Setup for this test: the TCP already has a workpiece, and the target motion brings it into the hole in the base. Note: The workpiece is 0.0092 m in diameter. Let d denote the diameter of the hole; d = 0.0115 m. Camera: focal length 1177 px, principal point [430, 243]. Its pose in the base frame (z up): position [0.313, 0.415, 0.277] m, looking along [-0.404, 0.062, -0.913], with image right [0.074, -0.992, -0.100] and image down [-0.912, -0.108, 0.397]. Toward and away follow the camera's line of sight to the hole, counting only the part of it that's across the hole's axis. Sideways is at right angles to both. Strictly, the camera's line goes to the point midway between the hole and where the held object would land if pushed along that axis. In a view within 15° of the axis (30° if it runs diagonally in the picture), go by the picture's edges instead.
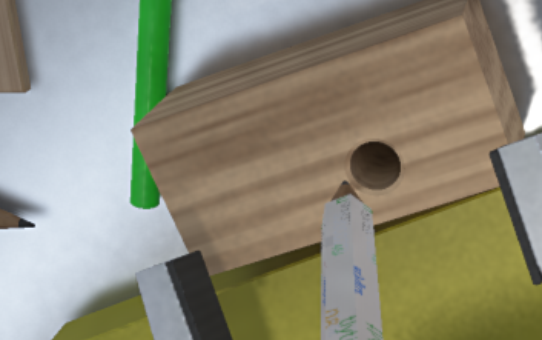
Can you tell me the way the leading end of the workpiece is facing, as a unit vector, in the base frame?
[0.04, 0.18, -0.98]
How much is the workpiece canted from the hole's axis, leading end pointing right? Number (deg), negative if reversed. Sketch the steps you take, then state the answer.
Leading end at [345, 182]
50 mm back along its center line: [350, 322]
If it were straight, that would be at [287, 304]
The difference has a component of 65.0 px right
At about 6.97 px/mm, that's 65.0 / 6.97 = 9.3 mm
Its tail end leans asin(9.3 / 50) = 11° that way, so its leading end points left
Final answer: -11
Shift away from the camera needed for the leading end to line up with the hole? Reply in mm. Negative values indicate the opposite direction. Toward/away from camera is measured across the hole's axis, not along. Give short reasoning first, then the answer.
Leading end at [345, 182], hole at [374, 167]
Gap along the axis ≈ 43.7 mm
Pushed straight in, it lands at [378, 111]
Its miss has a component of 52.4 px towards the camera
Scale that way ≈ 4.31 px/mm
Offset = 52.4 / 4.31 = 12.2 mm
Final answer: +12.2
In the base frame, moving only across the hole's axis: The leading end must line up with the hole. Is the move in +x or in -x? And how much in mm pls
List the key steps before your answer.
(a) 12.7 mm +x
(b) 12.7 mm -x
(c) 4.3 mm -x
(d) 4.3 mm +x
Move right ≈ 4.1 mm, along [-0.33, -0.94, 0.00]
Move away from the camera ≈ 12.1 mm, along [-0.94, 0.33, 0.00]
x: 4.1 × -0.33 + 12.1 × -0.94 = -12.7 mm
Final answer: b
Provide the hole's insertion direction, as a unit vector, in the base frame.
[0.00, 0.00, -1.00]
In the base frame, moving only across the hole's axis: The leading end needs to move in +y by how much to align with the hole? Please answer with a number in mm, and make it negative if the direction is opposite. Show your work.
Move right ≈ 4.1 mm, along [-0.33, -0.94, 0.00]
Move away from the camera ≈ 12.1 mm, along [-0.94, 0.33, 0.00]
y: 4.1 × -0.94 + 12.1 × 0.33 = 0.1 mm
Final answer: +0.1
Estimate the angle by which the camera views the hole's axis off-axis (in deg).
22 degrees
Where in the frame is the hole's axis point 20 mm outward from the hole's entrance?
[360, 200]
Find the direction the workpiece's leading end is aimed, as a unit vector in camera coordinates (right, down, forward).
[-0.08, -0.45, 0.89]
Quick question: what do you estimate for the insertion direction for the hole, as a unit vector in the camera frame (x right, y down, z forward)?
[0.10, -0.40, 0.91]
